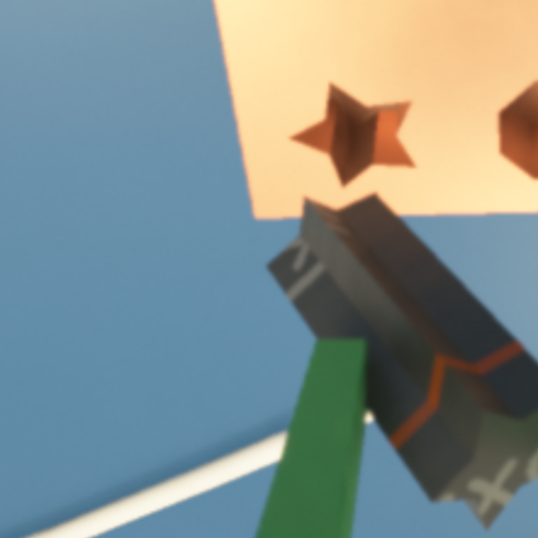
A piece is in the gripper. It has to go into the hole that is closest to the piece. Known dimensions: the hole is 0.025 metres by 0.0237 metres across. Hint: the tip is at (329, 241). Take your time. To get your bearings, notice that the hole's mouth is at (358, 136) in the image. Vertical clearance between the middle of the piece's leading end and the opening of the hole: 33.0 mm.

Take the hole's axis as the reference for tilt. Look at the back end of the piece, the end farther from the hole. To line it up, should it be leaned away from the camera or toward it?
Away
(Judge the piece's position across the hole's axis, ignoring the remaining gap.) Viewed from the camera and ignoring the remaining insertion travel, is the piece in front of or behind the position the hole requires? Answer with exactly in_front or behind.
in_front
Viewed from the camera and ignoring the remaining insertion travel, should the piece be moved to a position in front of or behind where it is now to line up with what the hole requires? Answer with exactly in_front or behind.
behind
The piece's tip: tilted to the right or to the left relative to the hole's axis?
Left
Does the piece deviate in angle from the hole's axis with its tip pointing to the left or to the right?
Left
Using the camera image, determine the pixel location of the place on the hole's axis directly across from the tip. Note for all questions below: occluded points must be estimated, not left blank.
(340, 263)
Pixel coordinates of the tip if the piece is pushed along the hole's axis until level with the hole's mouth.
(348, 116)
